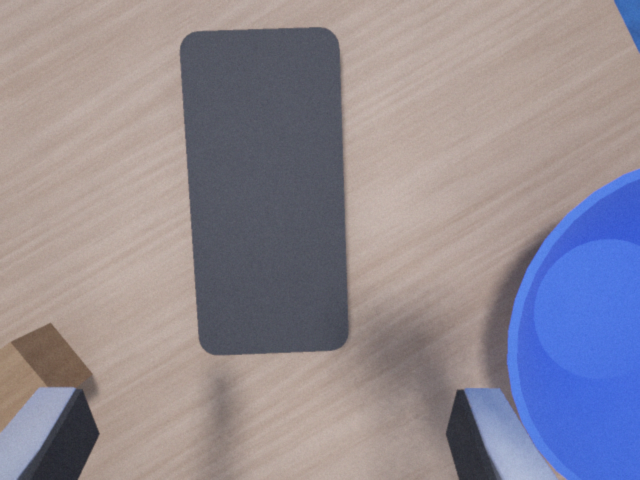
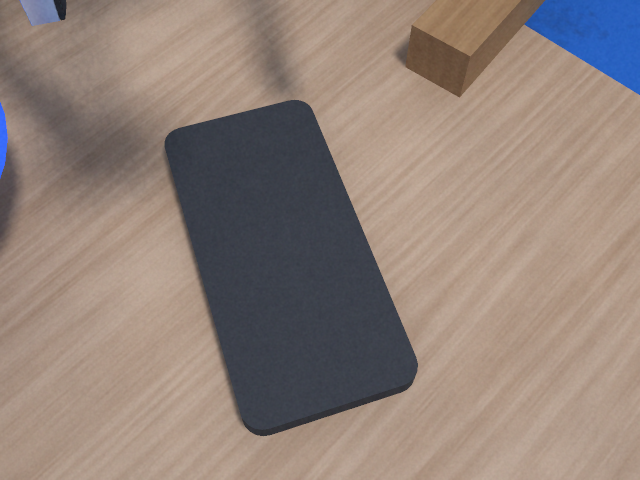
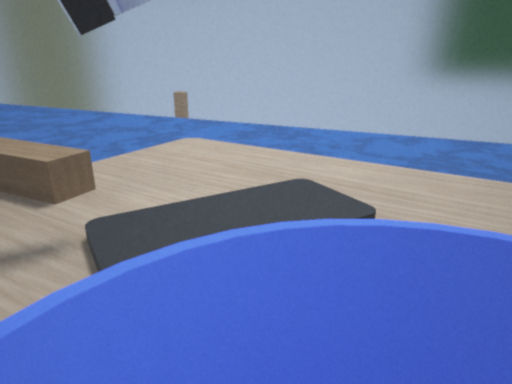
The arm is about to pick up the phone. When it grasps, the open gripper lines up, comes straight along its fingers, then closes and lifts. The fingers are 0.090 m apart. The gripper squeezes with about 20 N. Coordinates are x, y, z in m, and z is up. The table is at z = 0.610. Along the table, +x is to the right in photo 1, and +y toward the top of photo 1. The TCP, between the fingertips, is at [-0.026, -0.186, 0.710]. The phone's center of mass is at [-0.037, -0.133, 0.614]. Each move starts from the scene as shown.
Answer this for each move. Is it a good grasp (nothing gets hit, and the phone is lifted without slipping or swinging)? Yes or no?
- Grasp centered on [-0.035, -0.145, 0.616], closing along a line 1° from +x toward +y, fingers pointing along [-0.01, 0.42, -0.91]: Yes
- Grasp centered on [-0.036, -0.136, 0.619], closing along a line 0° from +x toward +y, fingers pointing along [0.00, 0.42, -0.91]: Yes
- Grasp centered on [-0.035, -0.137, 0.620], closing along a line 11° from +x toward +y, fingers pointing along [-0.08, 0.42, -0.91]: Yes
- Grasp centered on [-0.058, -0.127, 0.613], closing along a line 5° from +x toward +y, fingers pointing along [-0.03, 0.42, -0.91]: No
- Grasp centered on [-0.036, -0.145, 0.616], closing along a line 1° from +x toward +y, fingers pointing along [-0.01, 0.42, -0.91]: Yes
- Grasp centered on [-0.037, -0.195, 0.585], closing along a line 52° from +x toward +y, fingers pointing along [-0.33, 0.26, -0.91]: No
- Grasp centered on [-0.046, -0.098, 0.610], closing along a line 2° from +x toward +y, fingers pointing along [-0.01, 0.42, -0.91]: No
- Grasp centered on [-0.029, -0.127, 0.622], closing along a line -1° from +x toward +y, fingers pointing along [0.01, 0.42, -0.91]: No
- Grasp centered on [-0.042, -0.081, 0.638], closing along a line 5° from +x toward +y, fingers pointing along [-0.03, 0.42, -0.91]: No
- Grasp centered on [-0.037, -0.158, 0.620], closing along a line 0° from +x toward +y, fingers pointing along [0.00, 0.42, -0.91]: Yes
